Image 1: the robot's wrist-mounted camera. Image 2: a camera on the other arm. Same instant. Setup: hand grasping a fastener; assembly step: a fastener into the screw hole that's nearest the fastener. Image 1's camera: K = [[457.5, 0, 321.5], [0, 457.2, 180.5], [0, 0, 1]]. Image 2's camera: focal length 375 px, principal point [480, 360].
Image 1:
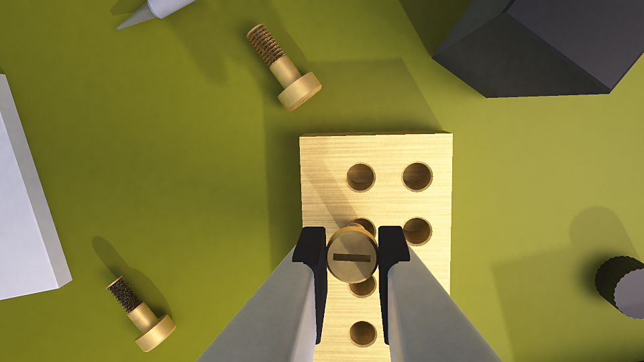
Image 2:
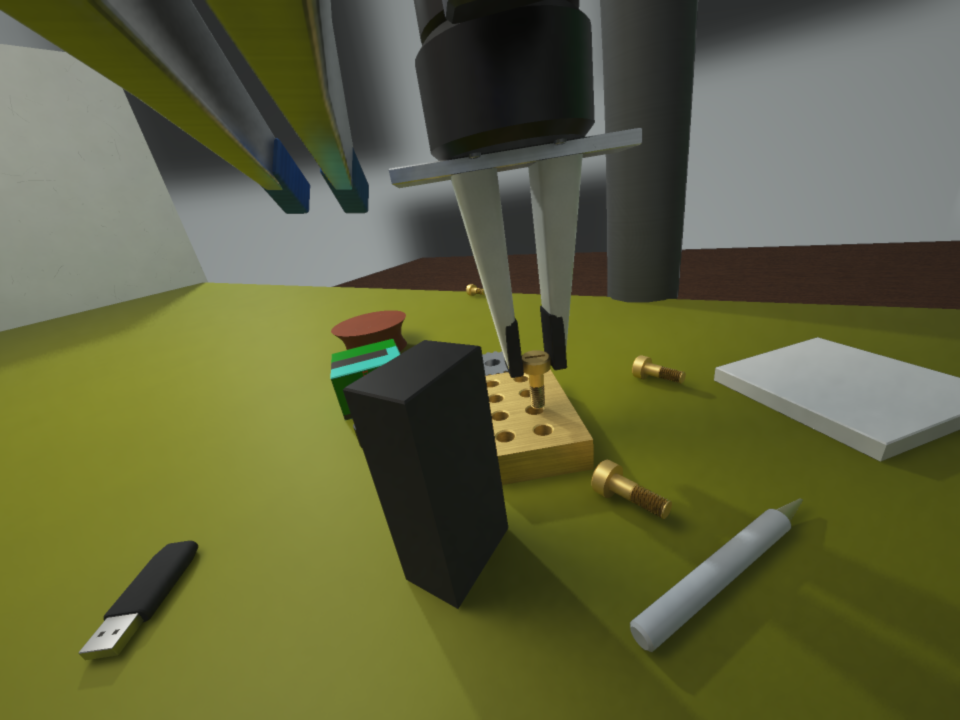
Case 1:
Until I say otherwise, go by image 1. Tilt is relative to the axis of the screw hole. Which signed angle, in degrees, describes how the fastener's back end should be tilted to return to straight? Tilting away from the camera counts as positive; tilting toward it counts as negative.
+4°
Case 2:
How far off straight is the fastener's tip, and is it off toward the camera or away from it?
4°, away from the camera
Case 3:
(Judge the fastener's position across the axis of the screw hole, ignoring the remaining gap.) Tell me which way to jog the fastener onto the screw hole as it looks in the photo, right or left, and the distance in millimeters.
Right, 2.0 millimeters
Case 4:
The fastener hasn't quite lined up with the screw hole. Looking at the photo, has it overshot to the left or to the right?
It has overshot to the left.
